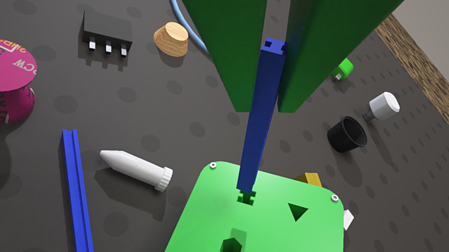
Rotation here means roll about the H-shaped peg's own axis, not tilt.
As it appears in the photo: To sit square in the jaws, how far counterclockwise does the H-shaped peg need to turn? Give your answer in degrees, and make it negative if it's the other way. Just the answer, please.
19
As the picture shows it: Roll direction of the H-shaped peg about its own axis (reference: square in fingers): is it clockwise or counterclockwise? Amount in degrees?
Clockwise, 19°
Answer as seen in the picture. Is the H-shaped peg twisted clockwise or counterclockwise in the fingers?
Clockwise
